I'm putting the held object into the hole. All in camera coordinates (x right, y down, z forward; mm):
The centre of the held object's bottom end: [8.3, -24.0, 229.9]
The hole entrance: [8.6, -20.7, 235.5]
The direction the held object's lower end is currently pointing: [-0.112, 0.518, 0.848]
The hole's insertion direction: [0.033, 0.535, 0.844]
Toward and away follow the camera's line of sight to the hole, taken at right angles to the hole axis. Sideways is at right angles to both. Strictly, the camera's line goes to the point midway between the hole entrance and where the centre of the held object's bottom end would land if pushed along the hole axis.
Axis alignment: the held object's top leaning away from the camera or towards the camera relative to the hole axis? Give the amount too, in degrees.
1 degree towards
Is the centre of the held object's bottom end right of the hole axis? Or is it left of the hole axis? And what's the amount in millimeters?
0 mm
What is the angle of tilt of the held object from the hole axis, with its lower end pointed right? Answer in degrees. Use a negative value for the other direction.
-8
